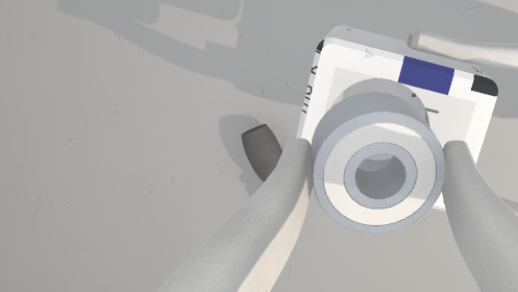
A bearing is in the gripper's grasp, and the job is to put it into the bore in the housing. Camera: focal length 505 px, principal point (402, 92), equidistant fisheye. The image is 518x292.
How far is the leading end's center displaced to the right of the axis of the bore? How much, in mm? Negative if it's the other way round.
-1.8
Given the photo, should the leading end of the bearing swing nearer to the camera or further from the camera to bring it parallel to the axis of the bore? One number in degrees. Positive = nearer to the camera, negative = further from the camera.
-4
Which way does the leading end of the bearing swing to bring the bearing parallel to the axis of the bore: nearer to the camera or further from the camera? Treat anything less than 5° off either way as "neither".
neither
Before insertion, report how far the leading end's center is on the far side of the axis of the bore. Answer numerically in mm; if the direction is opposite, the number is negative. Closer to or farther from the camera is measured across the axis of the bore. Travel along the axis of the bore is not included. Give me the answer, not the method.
-1.6
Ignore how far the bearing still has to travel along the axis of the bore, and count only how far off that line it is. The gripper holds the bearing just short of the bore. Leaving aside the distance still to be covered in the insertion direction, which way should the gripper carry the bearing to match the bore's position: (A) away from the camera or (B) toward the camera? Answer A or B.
A
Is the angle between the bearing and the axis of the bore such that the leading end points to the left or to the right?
Left
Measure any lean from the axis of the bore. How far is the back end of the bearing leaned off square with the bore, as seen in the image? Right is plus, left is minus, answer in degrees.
9°
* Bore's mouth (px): (378, 129)
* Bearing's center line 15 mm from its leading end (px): (379, 172)
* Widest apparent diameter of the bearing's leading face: 120 px
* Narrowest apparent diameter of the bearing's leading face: 109 px
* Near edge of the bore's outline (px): (379, 78)
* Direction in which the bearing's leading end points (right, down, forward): [-0.19, -0.28, 0.94]
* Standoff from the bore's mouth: 26.3 mm
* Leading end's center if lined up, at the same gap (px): (377, 155)
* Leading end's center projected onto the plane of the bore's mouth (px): (372, 124)
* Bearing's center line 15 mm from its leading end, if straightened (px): (370, 169)
